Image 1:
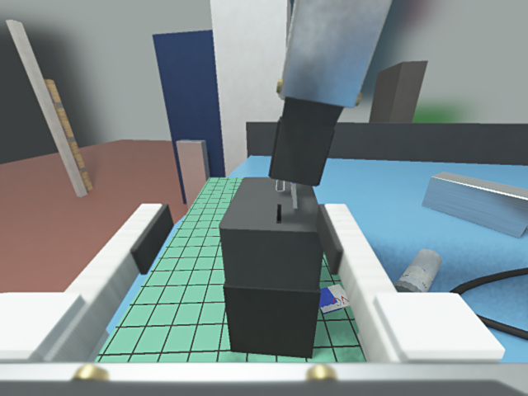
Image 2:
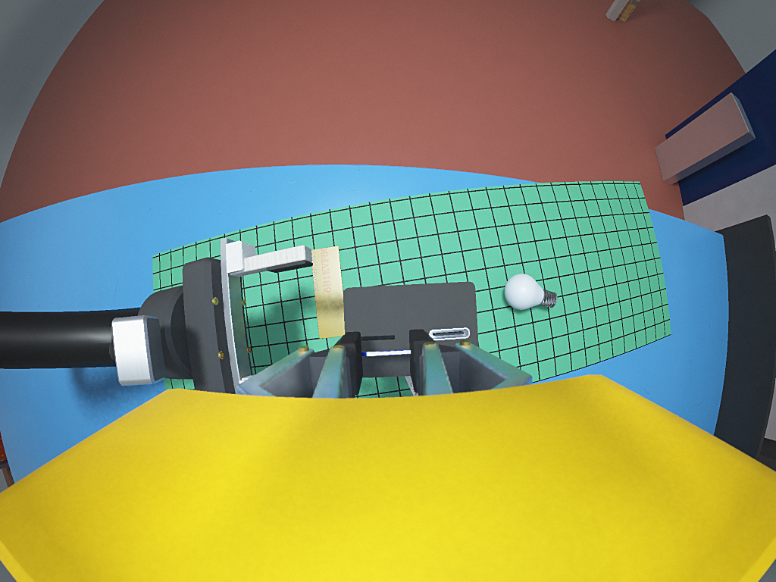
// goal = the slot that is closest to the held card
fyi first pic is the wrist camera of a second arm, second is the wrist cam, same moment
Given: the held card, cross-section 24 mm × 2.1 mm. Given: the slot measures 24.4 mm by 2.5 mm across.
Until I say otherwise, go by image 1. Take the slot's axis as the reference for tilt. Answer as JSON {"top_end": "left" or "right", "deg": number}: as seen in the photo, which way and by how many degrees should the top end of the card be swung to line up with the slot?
{"top_end": "right", "deg": 6}
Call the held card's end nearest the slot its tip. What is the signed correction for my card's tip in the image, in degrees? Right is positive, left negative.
-6°
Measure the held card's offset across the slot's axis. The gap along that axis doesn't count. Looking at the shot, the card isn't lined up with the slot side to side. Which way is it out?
Right
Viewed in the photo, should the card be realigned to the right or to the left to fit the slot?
Left
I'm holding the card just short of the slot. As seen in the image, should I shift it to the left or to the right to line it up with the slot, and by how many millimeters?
To the left, 8.9 mm
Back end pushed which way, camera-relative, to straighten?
Toward the camera.
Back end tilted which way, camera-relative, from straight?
Away from the camera.
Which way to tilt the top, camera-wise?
Toward the camera.
